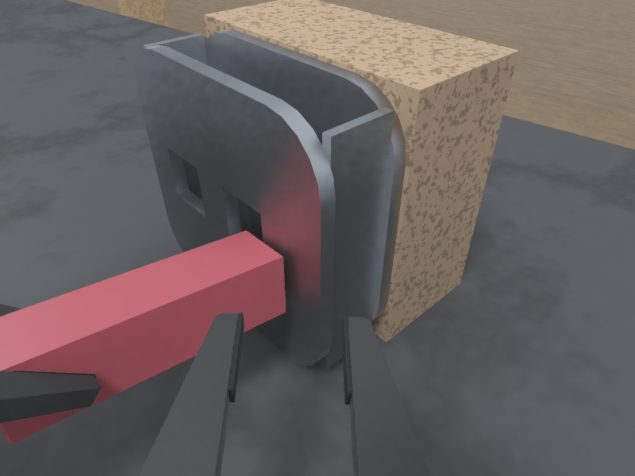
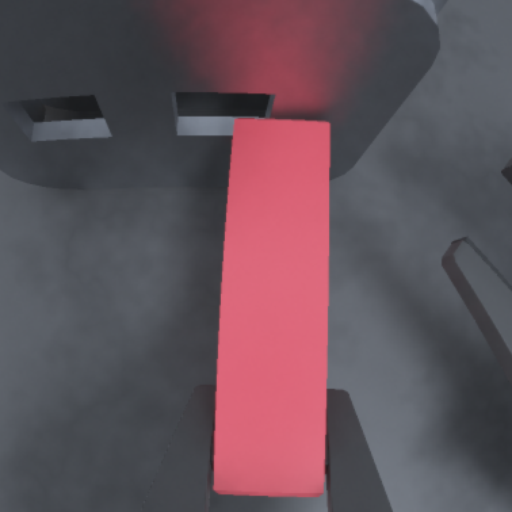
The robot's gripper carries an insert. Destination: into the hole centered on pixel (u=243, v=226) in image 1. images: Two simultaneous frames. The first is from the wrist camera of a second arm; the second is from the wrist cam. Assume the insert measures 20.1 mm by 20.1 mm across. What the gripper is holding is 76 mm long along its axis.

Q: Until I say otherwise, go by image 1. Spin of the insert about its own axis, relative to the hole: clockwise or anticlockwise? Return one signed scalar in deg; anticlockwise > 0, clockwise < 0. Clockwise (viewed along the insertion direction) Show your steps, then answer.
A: Across its leading end, its midline runs from (266,244) to (269,293)
Matched to the hole, that would run from (268,246) to (267,291)
So it's rolled about 7° anticlockwise
=> 7
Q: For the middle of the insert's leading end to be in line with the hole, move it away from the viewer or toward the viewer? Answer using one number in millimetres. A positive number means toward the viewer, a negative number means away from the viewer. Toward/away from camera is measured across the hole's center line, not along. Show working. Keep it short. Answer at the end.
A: Image 1: leading end at (267,269), hole at (243,226)
Image 2: leading end at (281,140), hole at (222,115)
Let g be the gap along the axis, d the offset away from image 1's camera, and s the offset downward in image 1
s ≈ 15.6 mm
In image 1 it looks -0.6 mm out along the axis: 0.91 g + 0.42 d - 0.02 s = -0.6
In image 2 it looks 13.6 mm across the axis (right is positive): -0.73 d + 0.68 s = 13.6
Solving: g = 1.6 mm, d = -4.1 mm
=> -4.1
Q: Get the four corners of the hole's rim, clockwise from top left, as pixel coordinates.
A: (222,186), (260,214), (265,266), (229,236)
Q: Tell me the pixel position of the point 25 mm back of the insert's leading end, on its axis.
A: (193,300)
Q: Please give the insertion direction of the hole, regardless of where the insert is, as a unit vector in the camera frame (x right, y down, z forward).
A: [0.74, -0.42, 0.53]
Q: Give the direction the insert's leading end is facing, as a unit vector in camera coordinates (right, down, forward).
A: [0.78, -0.31, 0.54]
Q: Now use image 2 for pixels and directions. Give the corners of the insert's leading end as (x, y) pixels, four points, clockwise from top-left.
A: (239,117), (324,121), (317,160), (243,156)
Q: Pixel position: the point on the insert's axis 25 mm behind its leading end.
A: (276,242)
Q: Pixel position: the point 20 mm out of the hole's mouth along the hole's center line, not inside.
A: (220,204)
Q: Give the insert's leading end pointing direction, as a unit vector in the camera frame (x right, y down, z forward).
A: [0.03, -0.98, 0.18]
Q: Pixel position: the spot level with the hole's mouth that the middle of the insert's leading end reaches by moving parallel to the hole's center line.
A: (281,133)
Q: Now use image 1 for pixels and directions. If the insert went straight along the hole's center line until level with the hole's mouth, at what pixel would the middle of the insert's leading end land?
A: (271,267)
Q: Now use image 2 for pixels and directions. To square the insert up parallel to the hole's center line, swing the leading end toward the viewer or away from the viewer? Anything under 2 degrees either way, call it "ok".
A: Toward
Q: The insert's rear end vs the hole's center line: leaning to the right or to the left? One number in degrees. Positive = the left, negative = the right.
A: 3
